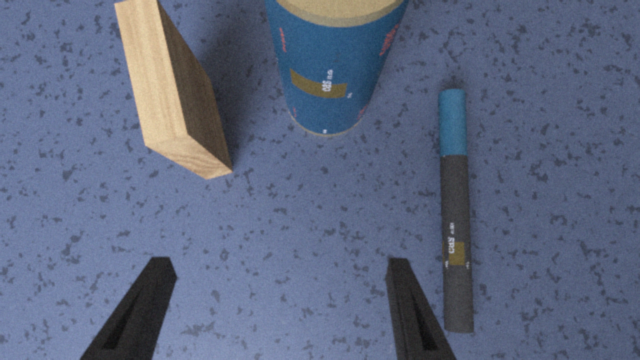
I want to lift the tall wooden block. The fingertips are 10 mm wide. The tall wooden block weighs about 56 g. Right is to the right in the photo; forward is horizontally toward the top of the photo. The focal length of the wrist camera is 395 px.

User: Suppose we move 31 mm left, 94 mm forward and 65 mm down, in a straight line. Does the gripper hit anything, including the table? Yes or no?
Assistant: Yes

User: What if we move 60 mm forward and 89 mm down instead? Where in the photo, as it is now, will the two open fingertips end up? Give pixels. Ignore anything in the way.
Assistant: (239, 141) and (354, 142)

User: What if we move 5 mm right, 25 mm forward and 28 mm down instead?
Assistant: (219, 193) and (386, 195)

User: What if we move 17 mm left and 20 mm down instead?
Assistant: (144, 263) and (327, 264)

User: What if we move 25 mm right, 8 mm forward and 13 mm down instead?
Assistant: (266, 240) and (456, 241)

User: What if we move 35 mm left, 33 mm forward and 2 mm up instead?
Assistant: (61, 155) and (270, 157)

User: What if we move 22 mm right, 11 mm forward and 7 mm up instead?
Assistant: (245, 228) and (468, 230)

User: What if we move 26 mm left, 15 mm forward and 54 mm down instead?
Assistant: (159, 222) and (302, 223)

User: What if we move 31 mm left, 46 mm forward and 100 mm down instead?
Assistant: (186, 170) and (297, 171)
